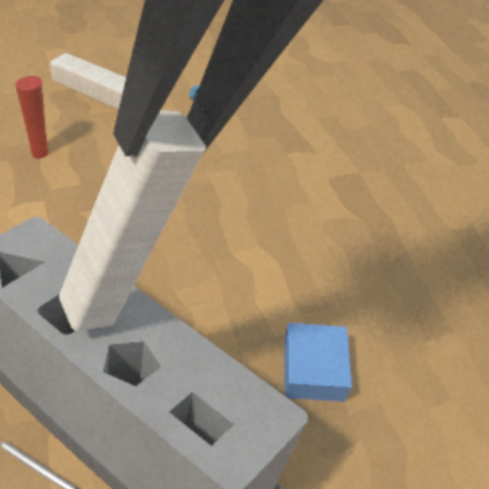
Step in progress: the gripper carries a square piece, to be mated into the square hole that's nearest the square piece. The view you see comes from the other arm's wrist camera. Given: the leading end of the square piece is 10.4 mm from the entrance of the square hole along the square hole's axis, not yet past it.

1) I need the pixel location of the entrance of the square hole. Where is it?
(68, 311)

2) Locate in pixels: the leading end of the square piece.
(87, 308)

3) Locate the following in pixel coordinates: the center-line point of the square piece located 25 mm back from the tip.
(102, 275)

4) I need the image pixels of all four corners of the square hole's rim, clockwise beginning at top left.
(34, 310), (70, 286), (102, 312), (66, 337)

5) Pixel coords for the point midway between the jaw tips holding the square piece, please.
(157, 146)

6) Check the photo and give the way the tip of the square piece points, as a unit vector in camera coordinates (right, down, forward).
[-0.35, 0.60, 0.72]

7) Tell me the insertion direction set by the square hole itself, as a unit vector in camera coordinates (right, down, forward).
[-0.09, 0.70, 0.71]

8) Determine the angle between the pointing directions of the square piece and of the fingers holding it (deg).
0

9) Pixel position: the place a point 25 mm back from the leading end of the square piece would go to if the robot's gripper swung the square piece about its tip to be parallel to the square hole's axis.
(87, 269)

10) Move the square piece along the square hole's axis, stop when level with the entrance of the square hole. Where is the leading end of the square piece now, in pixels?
(87, 323)

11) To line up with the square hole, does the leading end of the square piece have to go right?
No

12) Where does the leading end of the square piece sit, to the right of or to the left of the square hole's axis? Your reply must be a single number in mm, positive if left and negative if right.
-9

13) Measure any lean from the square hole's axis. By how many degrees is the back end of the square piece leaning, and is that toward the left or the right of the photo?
15°, toward the right.

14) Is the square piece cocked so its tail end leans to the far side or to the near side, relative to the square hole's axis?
Near side

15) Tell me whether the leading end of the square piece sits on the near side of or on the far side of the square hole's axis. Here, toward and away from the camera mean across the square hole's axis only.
Near side

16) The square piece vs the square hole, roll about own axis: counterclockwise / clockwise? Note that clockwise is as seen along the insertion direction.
Clockwise

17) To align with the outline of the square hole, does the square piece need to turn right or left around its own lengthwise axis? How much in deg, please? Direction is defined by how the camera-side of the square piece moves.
20° right
